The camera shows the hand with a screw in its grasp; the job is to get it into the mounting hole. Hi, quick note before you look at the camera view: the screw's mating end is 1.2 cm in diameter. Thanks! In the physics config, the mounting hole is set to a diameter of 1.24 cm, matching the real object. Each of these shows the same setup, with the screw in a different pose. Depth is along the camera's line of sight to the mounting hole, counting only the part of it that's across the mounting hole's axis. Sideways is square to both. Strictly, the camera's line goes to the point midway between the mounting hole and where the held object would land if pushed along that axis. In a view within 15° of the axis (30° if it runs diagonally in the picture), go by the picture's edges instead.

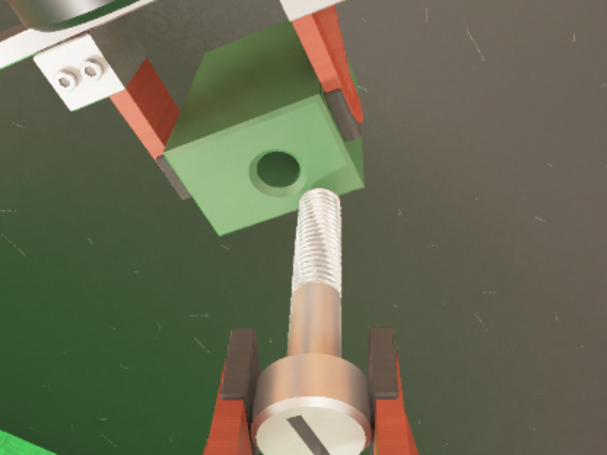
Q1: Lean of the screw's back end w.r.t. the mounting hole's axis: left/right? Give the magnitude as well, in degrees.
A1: 0°
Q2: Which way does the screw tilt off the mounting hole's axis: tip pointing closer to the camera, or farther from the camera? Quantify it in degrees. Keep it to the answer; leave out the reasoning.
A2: 0°
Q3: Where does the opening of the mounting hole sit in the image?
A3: [278, 173]
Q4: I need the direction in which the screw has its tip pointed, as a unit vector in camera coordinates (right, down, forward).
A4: [-0.01, -0.56, 0.83]

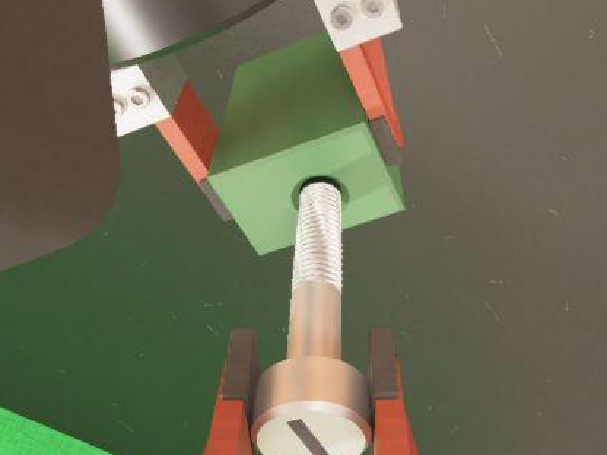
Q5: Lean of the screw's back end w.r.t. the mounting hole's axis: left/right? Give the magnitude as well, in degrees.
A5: 0°
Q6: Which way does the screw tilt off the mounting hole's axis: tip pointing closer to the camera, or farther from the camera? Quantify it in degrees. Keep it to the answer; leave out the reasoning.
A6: 0°
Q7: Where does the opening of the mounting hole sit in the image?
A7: [320, 197]
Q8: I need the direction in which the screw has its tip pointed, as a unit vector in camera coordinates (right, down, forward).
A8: [0.00, -0.59, 0.80]

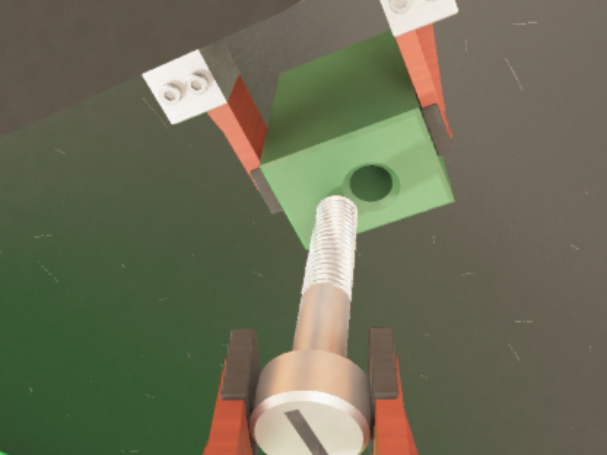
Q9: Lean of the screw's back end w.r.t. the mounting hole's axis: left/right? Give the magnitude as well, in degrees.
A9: Left, 4°
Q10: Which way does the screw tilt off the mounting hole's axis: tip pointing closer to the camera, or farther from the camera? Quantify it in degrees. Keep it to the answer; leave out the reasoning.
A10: 0°
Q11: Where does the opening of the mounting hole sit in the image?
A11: [371, 187]
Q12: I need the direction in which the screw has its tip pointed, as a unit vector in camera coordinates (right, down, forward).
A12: [0.07, -0.52, 0.85]

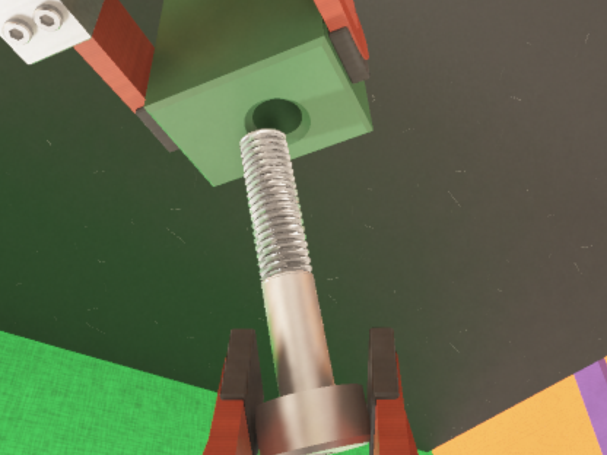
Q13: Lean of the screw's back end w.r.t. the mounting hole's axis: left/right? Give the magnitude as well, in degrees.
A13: Right, 8°
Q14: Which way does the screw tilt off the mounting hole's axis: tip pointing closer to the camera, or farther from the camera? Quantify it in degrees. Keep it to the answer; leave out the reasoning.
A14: Closer, 15°
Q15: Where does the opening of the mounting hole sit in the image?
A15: [277, 123]
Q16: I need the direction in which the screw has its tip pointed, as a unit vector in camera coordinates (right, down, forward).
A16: [-0.21, -0.87, 0.44]

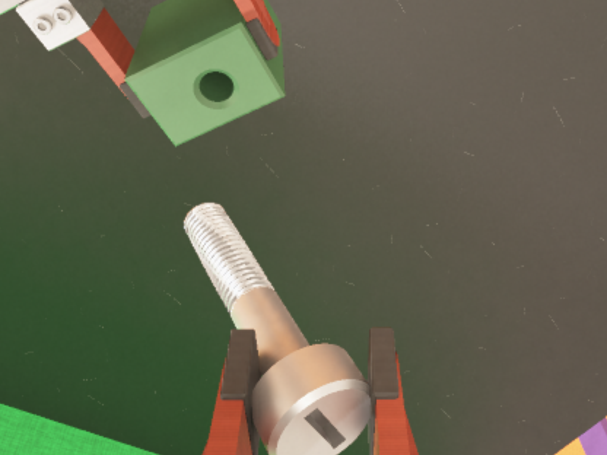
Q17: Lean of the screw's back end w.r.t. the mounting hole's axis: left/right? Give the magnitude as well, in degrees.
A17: Right, 22°
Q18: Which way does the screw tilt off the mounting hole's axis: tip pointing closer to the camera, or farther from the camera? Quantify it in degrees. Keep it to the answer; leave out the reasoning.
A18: Farther, 7°
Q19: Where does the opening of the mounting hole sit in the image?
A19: [216, 89]
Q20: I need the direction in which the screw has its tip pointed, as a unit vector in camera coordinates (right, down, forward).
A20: [-0.48, -0.49, 0.73]

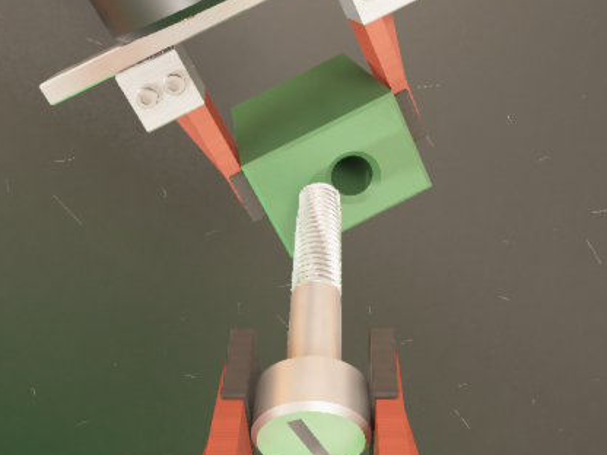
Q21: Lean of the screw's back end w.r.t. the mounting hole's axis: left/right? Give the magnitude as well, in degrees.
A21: Left, 17°
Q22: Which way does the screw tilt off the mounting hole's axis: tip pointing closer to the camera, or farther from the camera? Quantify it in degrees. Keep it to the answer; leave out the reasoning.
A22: Closer, 10°
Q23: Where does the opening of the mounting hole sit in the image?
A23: [353, 178]
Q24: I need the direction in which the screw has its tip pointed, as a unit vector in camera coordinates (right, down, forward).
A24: [-0.01, -0.59, 0.80]

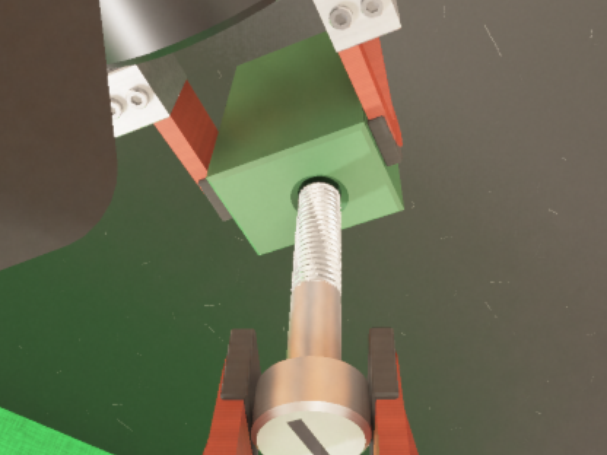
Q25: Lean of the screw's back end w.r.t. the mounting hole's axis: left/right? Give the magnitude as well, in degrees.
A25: 0°
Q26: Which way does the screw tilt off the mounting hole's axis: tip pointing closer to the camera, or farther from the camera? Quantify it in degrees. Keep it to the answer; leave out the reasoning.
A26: 0°
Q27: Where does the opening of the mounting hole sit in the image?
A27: [319, 197]
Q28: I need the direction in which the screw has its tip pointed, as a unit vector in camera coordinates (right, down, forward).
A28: [-0.01, -0.59, 0.80]

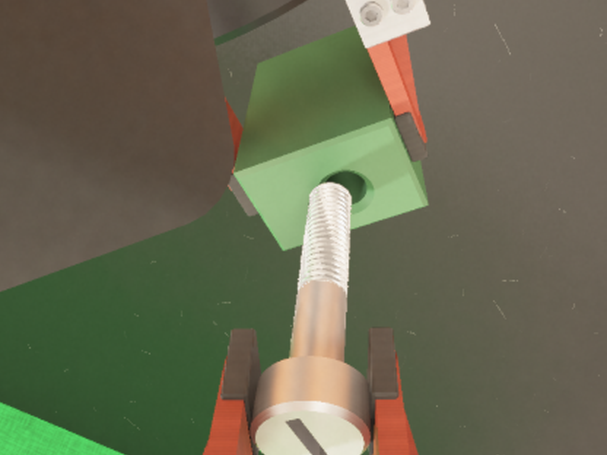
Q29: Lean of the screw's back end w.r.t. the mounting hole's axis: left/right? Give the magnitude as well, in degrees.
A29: Left, 3°
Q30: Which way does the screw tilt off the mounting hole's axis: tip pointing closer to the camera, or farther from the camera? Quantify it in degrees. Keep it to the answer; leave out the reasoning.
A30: 0°
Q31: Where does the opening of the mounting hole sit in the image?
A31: [345, 193]
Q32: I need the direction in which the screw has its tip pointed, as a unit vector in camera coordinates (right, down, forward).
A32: [0.04, -0.59, 0.80]
